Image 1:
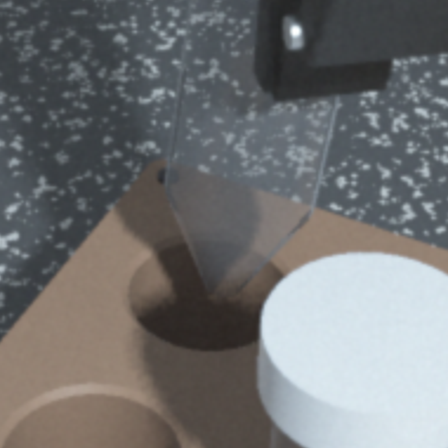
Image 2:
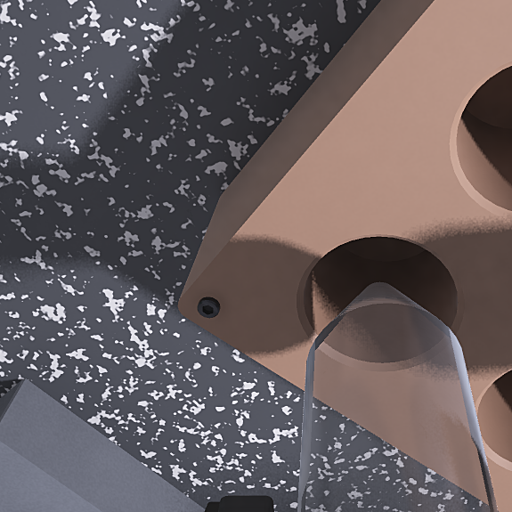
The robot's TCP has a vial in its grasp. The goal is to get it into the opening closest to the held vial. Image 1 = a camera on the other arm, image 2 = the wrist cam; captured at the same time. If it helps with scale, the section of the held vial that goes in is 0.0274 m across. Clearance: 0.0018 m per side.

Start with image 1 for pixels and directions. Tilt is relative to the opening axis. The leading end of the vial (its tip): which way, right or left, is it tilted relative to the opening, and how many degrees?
Left, 5°
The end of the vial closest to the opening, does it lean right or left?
It leans left.
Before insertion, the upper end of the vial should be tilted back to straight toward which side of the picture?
Left
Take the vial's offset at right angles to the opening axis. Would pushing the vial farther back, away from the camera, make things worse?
Yes
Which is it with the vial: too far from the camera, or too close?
Too far from the camera, 0.8 mm.
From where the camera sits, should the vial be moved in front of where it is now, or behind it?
in front
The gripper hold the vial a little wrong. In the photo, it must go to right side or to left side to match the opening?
Left side
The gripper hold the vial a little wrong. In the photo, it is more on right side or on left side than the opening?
Right side
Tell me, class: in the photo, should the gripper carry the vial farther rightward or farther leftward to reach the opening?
It should carry it farther leftward.
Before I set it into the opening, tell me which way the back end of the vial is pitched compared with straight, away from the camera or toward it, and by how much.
Toward the camera by 3°
